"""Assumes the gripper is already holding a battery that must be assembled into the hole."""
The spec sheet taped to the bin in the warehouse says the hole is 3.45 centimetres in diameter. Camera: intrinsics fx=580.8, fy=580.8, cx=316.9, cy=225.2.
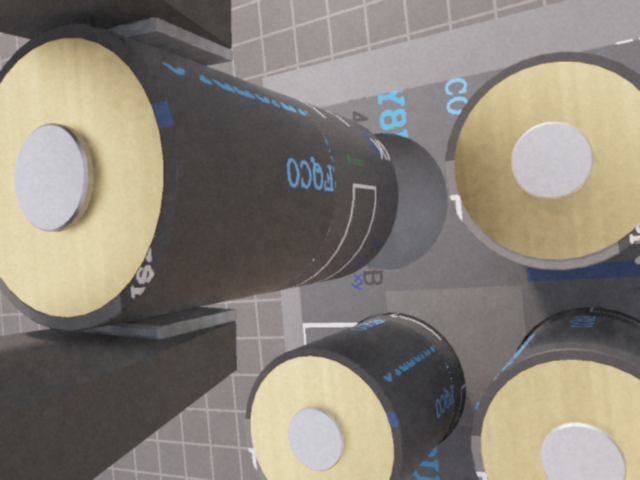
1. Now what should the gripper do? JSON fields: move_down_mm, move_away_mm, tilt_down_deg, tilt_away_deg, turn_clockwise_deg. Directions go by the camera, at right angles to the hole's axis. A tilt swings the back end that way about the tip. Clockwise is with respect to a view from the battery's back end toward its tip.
{"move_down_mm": 0.1, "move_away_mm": 0.5, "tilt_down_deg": 0, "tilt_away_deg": 0, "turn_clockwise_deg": 0}
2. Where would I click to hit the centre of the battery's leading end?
(321, 197)
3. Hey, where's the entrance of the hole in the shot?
(379, 202)
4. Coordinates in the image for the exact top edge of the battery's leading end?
(327, 115)
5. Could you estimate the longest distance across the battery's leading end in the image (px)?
165 px
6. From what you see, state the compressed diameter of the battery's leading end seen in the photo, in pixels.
145 px
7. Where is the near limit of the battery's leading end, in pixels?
(398, 203)
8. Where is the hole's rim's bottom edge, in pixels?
(374, 270)
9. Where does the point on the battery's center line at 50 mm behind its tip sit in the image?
(134, 183)
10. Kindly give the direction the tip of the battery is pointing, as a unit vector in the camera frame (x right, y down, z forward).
[0.47, -0.01, 0.88]
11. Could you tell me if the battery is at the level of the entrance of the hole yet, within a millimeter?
No
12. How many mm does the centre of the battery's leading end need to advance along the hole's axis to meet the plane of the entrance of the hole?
32.5 mm
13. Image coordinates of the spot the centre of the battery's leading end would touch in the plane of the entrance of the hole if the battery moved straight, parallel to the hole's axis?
(381, 202)
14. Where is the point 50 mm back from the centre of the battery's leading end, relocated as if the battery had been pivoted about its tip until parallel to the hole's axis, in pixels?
(134, 183)
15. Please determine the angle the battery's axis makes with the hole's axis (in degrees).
0°
